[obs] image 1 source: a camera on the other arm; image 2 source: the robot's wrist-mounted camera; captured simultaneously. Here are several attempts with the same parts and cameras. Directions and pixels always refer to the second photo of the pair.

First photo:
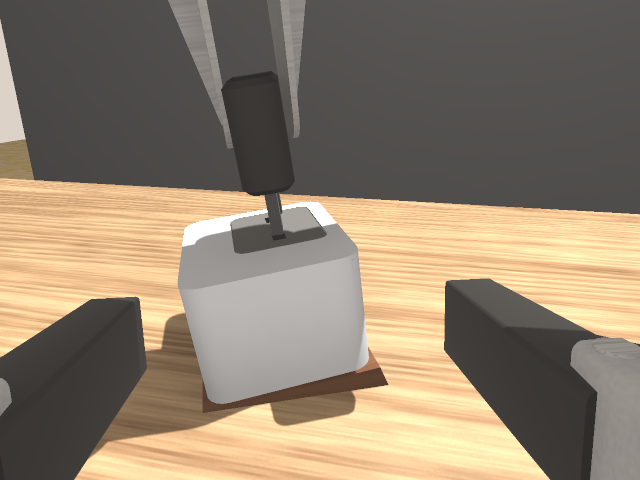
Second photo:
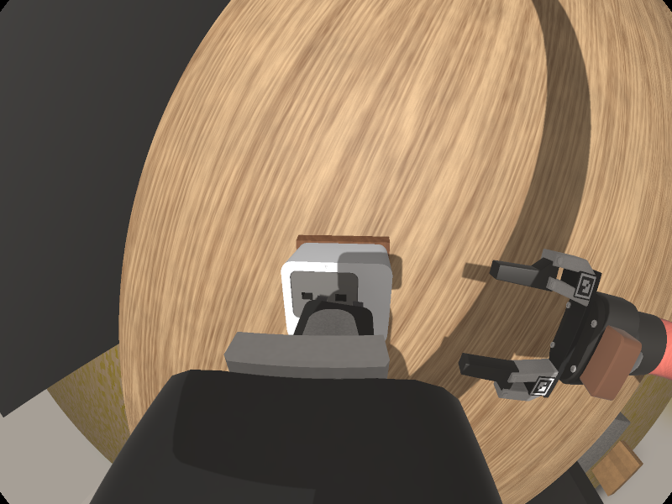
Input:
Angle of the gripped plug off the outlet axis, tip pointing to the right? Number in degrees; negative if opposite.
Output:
-2
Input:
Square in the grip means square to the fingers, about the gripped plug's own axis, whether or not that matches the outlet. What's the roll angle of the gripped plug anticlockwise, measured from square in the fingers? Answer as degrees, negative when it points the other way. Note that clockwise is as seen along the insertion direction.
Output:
-8
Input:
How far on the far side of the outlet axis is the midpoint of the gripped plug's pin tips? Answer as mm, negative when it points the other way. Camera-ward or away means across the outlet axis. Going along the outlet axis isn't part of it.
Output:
-3.3
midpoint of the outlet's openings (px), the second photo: [323, 297]
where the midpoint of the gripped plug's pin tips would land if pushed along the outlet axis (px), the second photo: [340, 297]

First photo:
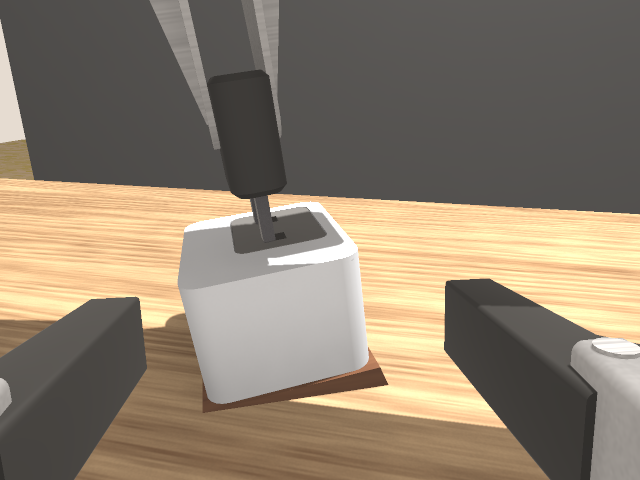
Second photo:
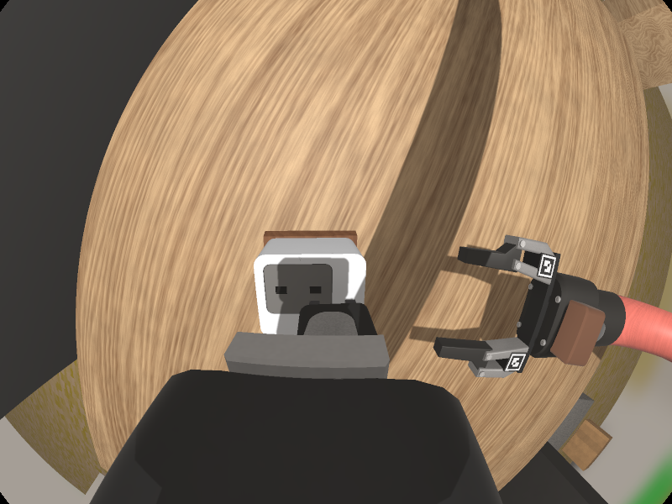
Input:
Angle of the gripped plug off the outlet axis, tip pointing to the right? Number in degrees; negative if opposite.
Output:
1
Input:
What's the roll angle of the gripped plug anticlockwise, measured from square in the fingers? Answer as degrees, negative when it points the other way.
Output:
0
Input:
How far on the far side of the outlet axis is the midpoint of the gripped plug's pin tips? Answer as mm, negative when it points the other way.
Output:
6.0
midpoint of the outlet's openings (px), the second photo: [298, 290]
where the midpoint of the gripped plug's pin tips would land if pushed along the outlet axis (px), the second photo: [331, 297]

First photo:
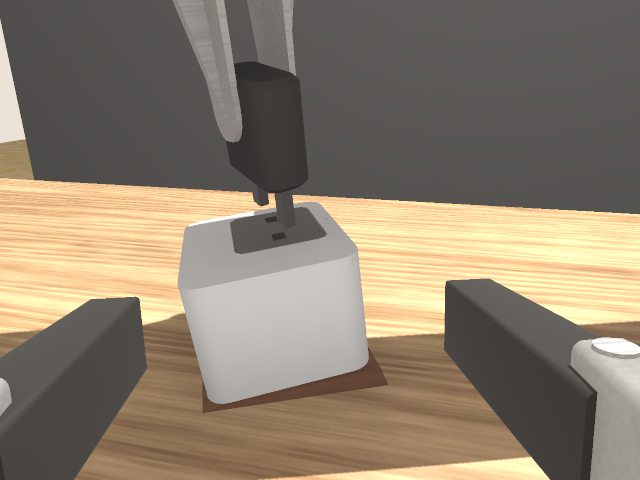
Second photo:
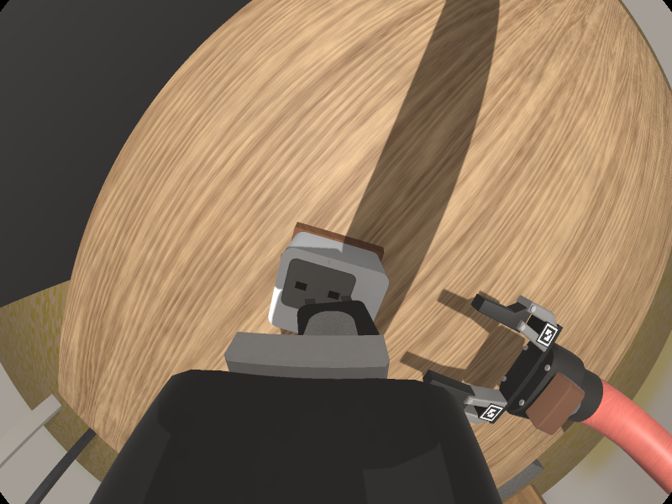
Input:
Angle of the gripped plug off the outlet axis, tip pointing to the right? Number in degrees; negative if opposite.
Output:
-10
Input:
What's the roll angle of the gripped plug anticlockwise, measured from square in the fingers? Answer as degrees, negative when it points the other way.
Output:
0
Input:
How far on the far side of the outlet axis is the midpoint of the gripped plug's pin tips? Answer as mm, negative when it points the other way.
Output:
1.2
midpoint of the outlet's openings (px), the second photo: [317, 290]
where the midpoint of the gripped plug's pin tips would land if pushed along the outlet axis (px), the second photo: [328, 293]

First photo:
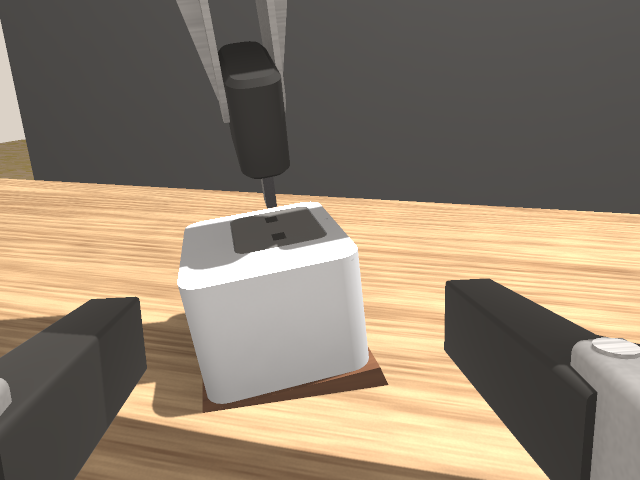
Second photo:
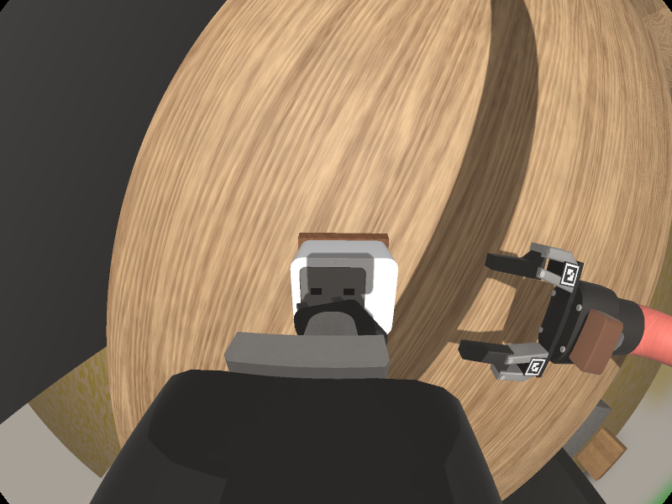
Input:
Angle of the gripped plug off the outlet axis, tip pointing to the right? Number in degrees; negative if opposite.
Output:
-20
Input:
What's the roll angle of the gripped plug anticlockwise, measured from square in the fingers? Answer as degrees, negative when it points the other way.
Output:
0
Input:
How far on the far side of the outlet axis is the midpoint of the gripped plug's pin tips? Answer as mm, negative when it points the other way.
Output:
1.3
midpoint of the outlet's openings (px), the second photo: [332, 291]
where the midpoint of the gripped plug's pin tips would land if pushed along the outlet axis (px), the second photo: [320, 292]

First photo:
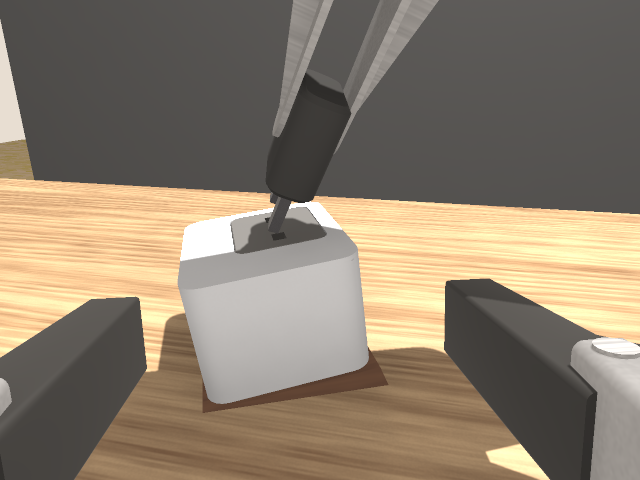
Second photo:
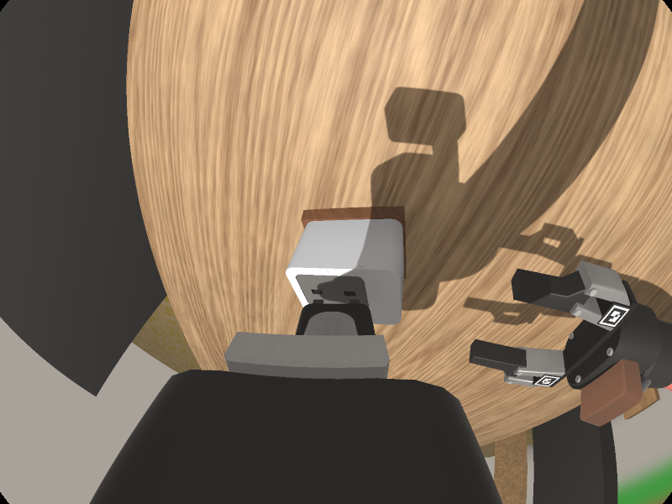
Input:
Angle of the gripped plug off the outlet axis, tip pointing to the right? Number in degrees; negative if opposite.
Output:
-6
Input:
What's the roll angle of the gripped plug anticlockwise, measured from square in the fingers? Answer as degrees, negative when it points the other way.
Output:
0
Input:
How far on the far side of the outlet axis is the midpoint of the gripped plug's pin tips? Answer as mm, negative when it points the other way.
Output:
-1.4
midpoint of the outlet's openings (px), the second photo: [333, 292]
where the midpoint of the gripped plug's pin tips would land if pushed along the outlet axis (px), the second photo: [338, 293]

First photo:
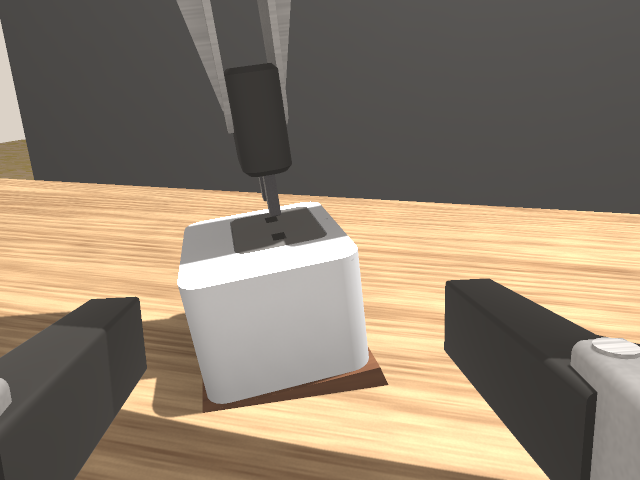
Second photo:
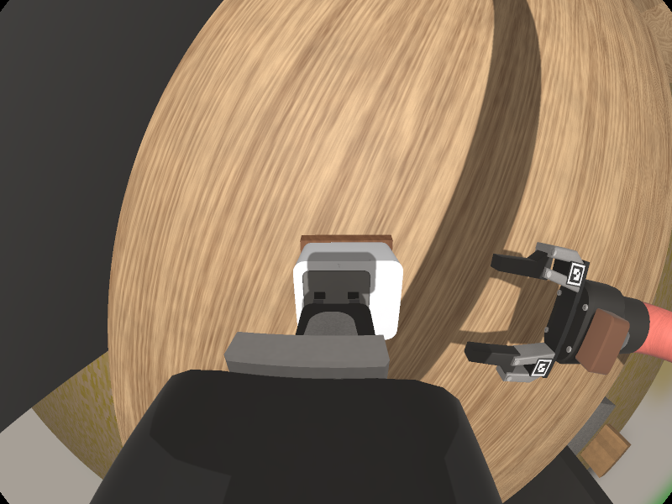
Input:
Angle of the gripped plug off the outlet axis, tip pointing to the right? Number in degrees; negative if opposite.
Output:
0
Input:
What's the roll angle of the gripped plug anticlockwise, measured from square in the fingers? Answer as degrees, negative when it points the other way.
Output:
0
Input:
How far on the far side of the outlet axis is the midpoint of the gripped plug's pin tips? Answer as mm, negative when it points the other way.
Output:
0.0
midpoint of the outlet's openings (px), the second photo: [336, 295]
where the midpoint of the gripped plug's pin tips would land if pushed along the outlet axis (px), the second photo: [336, 295]
